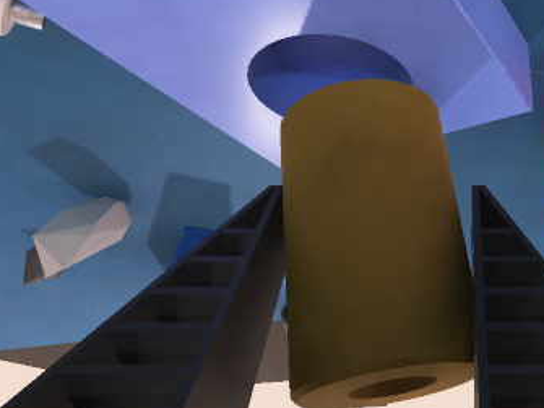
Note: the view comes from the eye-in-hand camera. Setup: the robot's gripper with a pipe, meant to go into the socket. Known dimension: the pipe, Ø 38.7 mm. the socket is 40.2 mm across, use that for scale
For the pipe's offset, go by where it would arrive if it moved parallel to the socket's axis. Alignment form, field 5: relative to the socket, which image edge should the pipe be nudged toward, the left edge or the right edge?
Left edge
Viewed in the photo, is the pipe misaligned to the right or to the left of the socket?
Right
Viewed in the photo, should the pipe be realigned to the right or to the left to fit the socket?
Left
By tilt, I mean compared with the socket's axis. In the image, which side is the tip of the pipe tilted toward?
Left
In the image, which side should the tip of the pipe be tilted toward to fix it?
Right
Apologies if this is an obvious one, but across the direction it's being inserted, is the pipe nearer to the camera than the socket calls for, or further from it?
further
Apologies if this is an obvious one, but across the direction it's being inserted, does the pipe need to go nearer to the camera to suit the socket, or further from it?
nearer
